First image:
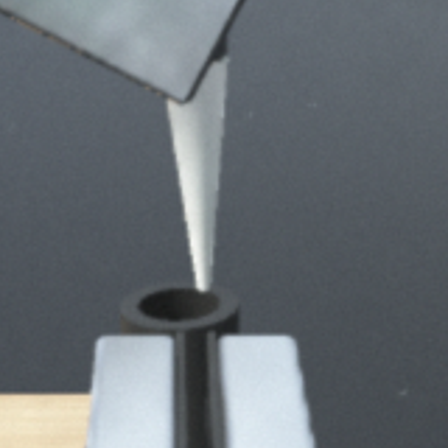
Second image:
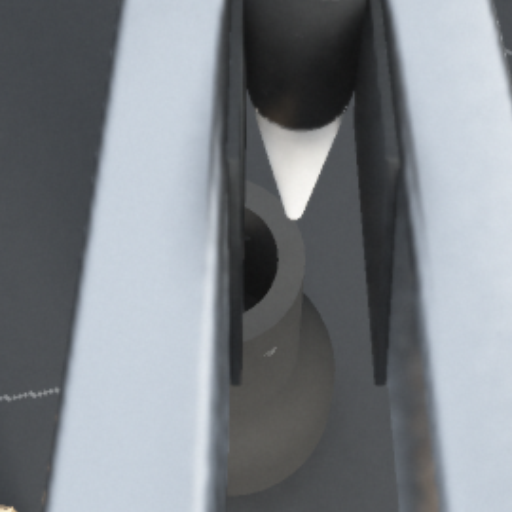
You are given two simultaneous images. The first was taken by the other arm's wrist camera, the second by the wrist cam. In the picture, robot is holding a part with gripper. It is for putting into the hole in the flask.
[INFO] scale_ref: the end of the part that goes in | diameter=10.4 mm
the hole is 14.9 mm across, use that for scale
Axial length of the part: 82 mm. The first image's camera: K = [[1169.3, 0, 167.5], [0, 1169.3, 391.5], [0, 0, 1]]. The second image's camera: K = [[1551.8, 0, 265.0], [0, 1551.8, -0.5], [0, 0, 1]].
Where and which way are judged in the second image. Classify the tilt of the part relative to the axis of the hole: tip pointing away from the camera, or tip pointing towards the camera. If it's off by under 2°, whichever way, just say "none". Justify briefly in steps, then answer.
If it were straight, the part would be seen about 19° from end-on
It's seen about 19° from end-on
Its top leans 19 - 19 = 0°
Final answer: none
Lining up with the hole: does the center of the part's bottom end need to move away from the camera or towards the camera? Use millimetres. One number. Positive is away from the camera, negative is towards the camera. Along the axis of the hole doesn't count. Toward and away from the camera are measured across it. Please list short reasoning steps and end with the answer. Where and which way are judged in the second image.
The second image: tip at (294, 211), hole at (217, 258)
The first image: tip at (204, 288), hole at (179, 304)
Let g be the gap along the axis, d the offset away from the second image's camera, and s the offset to the right in the second image
s ≈ 9.4 mm
In the second image it looks 4.7 mm out along the axis: 0.3 g + 0.95 d - 0.08 s = 4.7
In the first image it looks 2.4 mm out along the axis: 0.92 g + 0.03 d - 0.4 s = 2.4
Solving: g = 6.6 mm, d = 3.7 mm
Final answer: -3.7
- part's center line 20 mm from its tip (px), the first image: (199, 174)
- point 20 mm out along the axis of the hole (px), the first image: (173, 197)
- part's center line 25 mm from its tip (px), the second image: (297, 133)
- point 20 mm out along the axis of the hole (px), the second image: (212, 204)
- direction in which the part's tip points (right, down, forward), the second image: [0.00, 0.45, 0.89]
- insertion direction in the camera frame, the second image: [0.00, 0.45, 0.89]
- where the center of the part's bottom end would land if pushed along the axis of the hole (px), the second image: (293, 228)
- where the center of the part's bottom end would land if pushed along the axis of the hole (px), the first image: (205, 323)
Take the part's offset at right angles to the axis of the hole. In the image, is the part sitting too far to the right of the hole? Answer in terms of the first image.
Yes
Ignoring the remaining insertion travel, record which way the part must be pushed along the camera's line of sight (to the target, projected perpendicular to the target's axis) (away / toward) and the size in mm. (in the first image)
Away, 9.0 mm
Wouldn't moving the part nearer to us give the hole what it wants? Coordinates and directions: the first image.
No
